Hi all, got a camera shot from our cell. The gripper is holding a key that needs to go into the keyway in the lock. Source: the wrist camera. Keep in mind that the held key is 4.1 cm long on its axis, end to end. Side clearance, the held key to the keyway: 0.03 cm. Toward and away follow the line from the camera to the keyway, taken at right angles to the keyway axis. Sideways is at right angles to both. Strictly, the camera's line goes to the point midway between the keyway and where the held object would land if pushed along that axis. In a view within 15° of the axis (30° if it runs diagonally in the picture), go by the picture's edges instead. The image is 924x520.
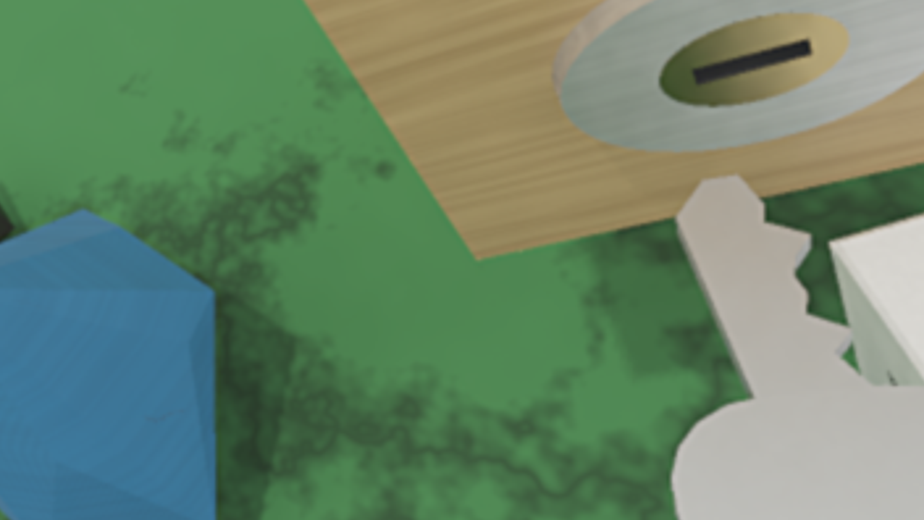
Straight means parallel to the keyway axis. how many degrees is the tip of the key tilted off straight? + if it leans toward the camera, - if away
-5°
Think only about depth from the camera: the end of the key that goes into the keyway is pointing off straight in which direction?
Away from the camera
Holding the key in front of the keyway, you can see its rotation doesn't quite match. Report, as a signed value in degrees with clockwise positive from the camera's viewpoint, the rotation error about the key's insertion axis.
+9 degrees
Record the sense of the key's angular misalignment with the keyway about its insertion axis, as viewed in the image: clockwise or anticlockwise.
clockwise
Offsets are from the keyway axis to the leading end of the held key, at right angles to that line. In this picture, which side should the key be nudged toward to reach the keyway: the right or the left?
It should be nudged toward the right.
